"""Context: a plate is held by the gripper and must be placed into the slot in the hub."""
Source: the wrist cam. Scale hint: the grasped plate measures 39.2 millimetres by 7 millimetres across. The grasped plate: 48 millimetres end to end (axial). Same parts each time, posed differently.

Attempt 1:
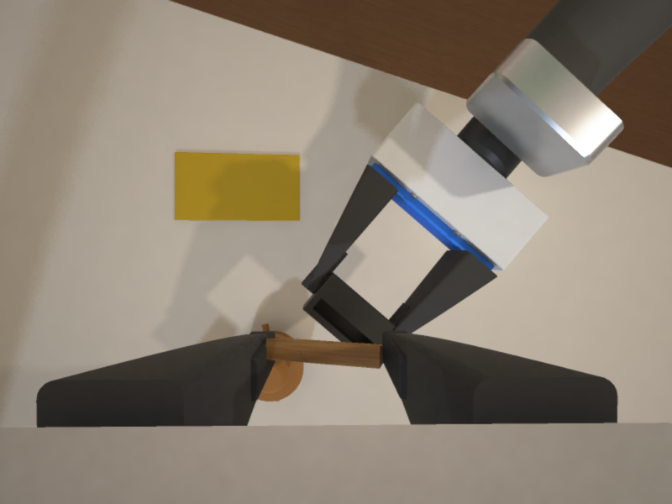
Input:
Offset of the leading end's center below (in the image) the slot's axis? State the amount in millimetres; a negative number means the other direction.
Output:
4.6
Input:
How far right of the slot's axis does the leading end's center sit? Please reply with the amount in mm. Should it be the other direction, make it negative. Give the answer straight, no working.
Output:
-3.4
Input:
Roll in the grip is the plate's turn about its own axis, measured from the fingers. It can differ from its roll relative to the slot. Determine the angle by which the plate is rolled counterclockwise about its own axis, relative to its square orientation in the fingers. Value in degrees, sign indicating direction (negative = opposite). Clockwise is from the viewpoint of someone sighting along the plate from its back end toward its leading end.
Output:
-4
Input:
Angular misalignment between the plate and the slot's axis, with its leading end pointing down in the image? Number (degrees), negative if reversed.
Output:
13
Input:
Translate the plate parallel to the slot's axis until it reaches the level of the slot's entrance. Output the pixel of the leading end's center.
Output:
[337, 334]

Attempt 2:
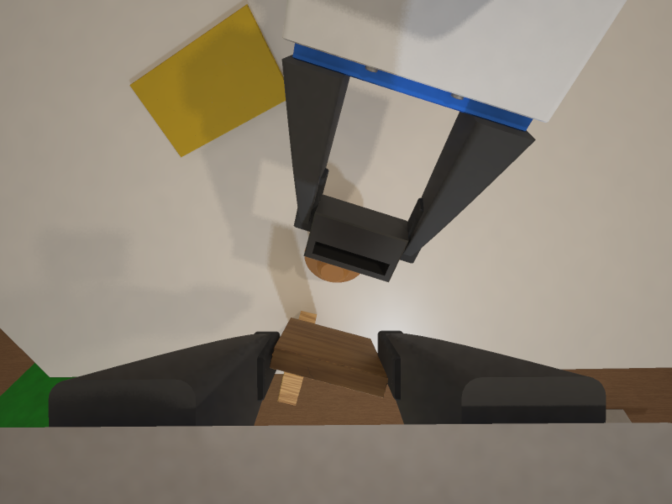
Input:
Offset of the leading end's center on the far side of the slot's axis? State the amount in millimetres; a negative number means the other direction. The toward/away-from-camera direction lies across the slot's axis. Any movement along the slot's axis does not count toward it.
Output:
22.1
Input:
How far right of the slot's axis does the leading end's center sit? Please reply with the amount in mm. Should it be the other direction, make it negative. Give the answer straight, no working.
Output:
-2.7
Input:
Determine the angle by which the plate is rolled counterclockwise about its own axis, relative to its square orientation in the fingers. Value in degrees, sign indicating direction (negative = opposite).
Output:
-15
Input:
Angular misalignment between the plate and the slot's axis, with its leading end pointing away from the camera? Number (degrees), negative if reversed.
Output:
33
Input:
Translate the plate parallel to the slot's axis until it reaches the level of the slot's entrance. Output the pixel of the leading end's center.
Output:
[338, 289]

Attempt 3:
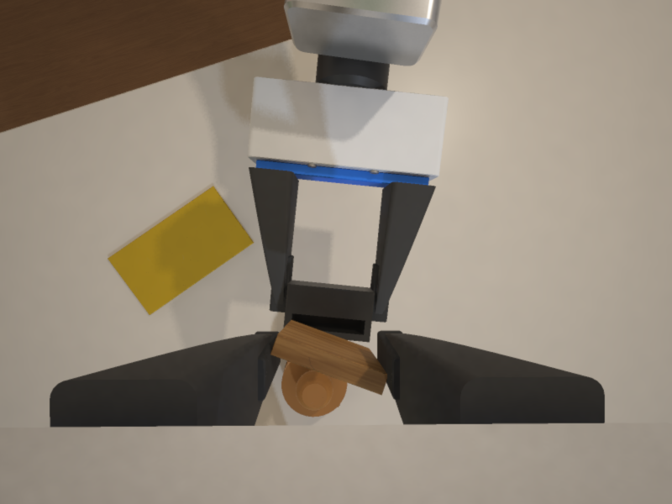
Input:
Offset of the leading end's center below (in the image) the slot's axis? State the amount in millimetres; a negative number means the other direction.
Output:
2.4
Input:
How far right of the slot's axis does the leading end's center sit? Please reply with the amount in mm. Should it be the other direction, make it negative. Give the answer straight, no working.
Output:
-0.2
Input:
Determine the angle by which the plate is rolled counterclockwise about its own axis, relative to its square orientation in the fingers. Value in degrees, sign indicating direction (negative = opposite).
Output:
-20
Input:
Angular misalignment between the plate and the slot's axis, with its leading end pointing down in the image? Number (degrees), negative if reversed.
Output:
7
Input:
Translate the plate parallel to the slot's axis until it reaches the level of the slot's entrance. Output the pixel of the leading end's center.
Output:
[327, 328]

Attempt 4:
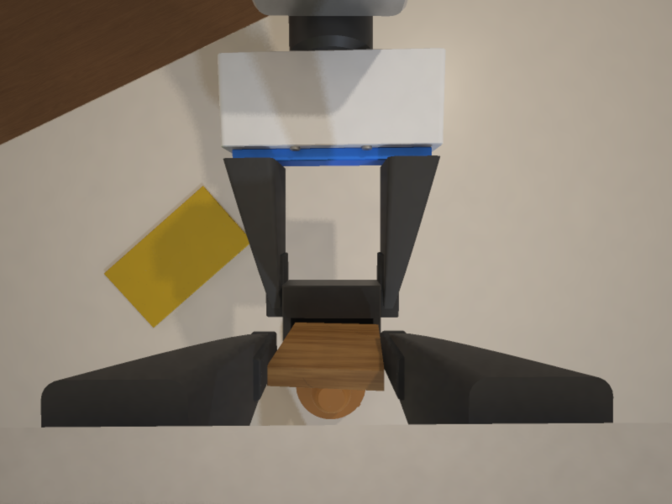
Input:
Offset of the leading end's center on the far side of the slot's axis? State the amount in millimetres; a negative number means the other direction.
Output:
0.8
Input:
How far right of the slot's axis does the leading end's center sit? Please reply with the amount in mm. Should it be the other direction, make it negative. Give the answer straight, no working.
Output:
2.3
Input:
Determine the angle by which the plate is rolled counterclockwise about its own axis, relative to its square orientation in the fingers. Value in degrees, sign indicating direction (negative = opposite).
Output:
0
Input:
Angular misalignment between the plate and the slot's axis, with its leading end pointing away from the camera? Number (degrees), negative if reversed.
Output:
-3
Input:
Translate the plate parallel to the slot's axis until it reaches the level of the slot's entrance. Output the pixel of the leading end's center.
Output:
[336, 328]
